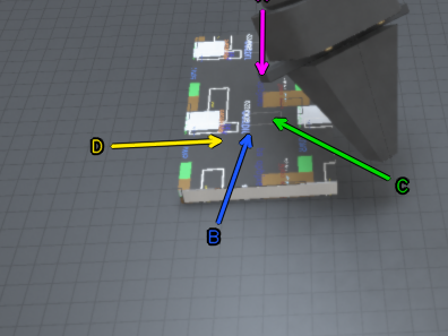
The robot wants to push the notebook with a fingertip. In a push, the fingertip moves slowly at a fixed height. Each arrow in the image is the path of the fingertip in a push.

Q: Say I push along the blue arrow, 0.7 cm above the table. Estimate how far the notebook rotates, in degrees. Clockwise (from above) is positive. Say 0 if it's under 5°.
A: 0
